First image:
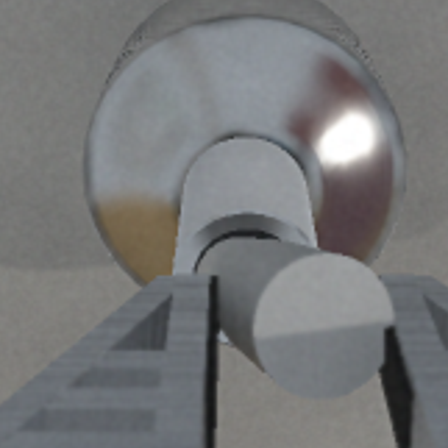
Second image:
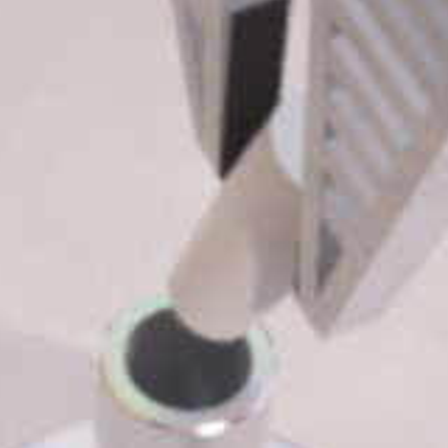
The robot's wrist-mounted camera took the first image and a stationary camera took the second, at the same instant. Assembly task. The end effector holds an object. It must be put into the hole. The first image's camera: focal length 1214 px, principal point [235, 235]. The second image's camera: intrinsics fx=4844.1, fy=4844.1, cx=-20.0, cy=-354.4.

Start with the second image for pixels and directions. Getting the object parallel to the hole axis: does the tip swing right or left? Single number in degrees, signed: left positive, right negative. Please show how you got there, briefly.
Tip at [213, 296]
20 mm back along its center line: [296, 193]
If it were straight, that would be at [225, 162]
The difference has a component of 73.4 px right
At about 11.07 px/mm, that's 73.4 / 11.07 = 6.6 mm
Its rear end leans asin(6.6 / 20) = 19° that way, so its tip points left
Answer: -19

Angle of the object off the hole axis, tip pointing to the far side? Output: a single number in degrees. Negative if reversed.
+6

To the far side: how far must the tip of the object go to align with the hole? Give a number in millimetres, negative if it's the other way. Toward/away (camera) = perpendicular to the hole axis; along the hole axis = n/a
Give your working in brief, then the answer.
The second image: tip at [213, 296], hole at [188, 357]
The first image: tip at [237, 280], hole at [247, 280]
Let g be the gap along the axis, d the offset away from the second image's camera, and s the offset to the right in the second image
s ≈ 1.8 mm
In the second image it looks 5.9 mm out along the axis: 0.6 g + 0.8 d = 5.9
In the first image it looks 0.0 mm out along the axis: 0.38 g - 0.5 d - 0.78 s = 0.0
Solving: g = 6.7 mm, d = 2.3 mm
Answer: -2.3

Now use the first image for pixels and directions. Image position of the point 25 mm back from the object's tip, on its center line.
[310, 319]

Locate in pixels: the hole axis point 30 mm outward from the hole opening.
[250, 408]

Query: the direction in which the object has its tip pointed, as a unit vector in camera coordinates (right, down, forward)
[-0.25, -0.10, 0.96]

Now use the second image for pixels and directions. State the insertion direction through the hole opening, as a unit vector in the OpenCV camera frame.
[-0.02, 0.70, 0.71]

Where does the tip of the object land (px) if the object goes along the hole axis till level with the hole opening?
[209, 339]

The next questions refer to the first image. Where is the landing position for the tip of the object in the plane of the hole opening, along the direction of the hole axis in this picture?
[237, 257]
